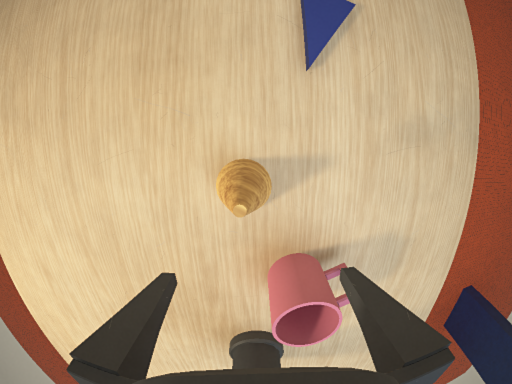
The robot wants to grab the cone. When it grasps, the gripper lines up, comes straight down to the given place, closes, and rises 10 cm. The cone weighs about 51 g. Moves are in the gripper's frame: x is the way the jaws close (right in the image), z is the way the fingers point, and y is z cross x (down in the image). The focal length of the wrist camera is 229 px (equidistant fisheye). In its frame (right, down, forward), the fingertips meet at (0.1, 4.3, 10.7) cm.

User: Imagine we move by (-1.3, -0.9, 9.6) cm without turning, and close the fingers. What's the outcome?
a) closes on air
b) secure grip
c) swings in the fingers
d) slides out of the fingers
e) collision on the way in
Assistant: b

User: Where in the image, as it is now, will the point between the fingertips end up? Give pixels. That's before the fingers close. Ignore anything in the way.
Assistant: (240, 201)

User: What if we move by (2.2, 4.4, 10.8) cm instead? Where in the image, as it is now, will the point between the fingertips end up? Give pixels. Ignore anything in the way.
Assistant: (279, 246)

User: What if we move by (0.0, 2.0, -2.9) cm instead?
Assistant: (260, 350)

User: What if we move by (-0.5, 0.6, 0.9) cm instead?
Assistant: (249, 278)

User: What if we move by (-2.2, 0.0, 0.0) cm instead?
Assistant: (213, 279)

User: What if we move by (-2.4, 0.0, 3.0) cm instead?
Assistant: (218, 249)

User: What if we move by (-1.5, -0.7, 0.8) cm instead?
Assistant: (228, 258)

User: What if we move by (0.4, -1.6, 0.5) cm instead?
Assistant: (265, 247)

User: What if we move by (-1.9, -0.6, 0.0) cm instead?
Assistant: (218, 270)
